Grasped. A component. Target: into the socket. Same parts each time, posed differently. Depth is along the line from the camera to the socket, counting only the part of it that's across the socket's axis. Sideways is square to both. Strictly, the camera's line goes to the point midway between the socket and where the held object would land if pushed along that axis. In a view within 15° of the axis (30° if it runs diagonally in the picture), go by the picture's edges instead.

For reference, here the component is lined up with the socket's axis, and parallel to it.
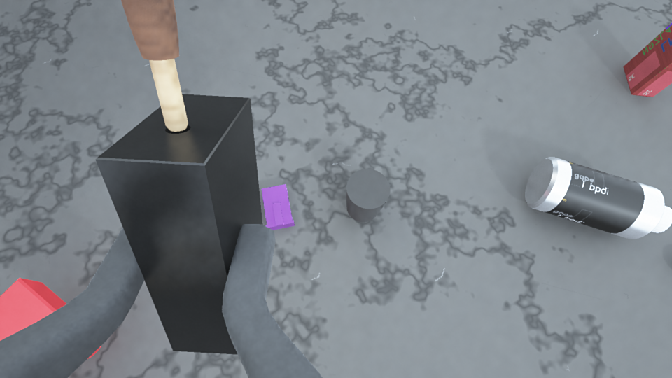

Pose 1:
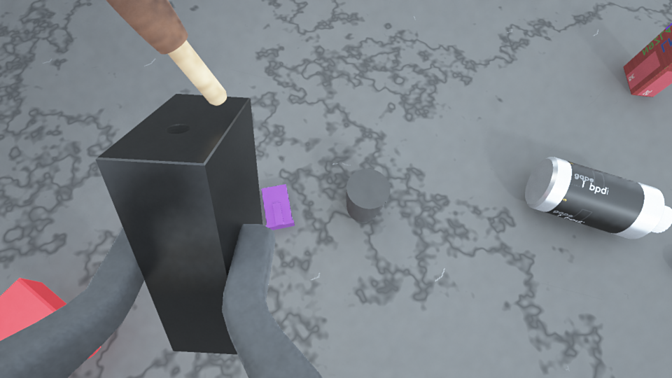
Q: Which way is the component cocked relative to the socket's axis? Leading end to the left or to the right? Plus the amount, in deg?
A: Right, 28.4°
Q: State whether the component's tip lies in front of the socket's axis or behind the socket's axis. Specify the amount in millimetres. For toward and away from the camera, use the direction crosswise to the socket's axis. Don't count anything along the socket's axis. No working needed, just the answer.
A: Behind, 2.8 mm
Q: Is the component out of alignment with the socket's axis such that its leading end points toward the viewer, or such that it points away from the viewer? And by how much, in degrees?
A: Away, 12.0°
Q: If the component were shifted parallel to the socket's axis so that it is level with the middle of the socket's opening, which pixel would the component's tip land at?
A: (222, 118)

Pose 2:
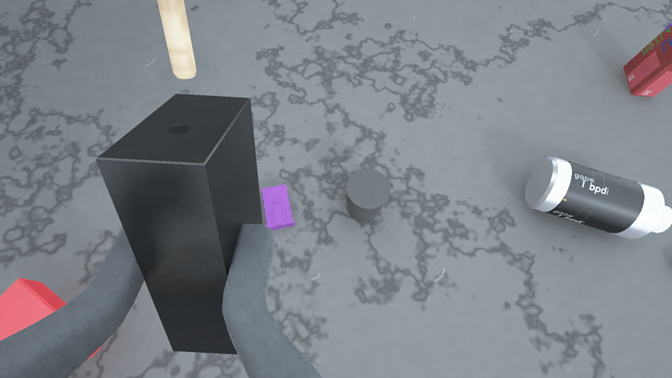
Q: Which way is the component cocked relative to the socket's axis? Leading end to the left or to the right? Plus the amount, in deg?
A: 0.0°
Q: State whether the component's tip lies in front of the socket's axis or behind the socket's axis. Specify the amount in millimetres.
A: Behind, 1.1 mm
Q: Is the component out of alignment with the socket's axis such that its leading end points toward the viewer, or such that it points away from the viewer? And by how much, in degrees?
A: 0.0°
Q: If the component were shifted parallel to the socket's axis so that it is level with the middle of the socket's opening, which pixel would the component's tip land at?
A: (195, 124)

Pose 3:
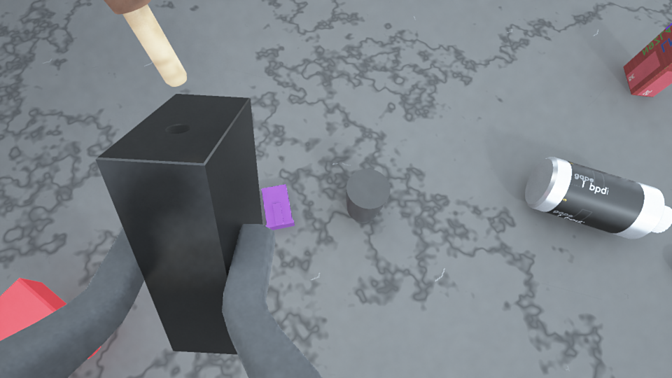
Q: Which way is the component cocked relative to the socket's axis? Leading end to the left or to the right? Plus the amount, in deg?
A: Right, 18.2°
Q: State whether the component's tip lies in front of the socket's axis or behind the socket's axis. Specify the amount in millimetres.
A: Behind, 0.6 mm
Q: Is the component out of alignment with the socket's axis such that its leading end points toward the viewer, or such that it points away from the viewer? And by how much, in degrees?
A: Away, 7.5°
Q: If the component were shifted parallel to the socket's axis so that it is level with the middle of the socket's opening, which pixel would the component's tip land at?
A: (188, 126)

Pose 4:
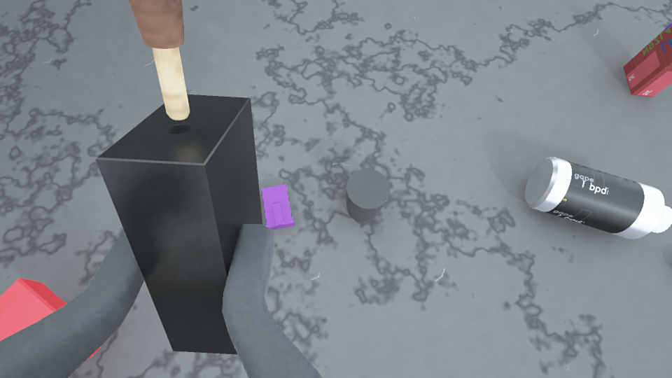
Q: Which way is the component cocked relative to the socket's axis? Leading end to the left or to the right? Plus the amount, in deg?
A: Left, 1.3°
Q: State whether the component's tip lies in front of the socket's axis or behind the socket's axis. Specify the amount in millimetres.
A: In front, 1.2 mm
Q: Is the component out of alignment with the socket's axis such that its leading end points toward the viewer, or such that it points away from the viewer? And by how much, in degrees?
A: Away, 7.3°
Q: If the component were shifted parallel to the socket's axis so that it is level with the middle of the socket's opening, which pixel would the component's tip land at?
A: (182, 130)

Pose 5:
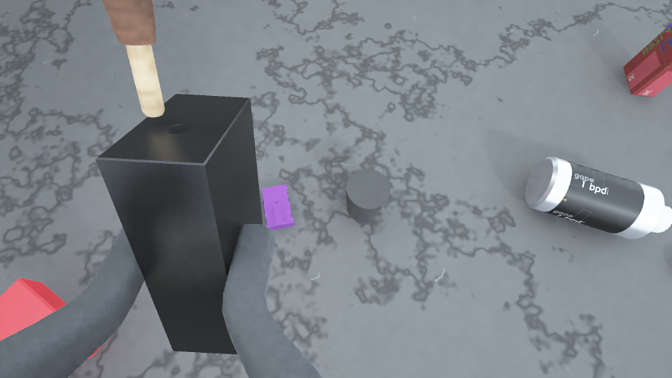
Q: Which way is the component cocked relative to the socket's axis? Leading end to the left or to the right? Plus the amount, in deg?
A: Left, 1.8°
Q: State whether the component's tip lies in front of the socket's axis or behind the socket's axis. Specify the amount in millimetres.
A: Behind, 4.3 mm
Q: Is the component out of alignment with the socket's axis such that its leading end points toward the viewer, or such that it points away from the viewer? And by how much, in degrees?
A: Away, 1.3°
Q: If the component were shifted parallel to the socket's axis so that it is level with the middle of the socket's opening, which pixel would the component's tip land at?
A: (156, 122)

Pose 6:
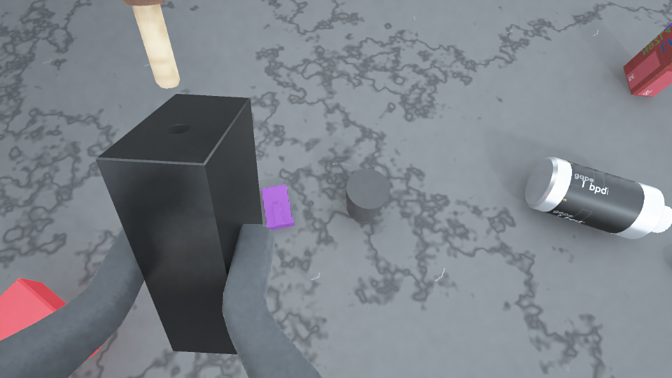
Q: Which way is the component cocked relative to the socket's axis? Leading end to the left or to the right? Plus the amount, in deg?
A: Right, 3.1°
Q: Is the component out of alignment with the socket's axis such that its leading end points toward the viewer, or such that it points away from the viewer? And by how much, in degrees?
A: Away, 3.6°
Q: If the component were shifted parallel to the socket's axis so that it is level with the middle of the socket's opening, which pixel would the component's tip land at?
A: (179, 128)

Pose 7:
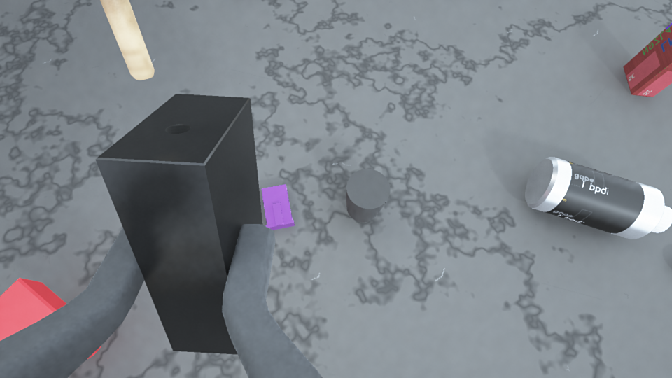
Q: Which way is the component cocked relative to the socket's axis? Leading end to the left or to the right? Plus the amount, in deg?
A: Right, 5.9°
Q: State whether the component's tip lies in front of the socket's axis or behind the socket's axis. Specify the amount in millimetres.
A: Behind, 3.5 mm
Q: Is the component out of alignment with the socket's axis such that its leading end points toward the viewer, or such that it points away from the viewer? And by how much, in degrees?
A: Away, 1.4°
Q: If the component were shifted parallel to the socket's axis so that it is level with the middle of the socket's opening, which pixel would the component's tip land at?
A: (157, 124)
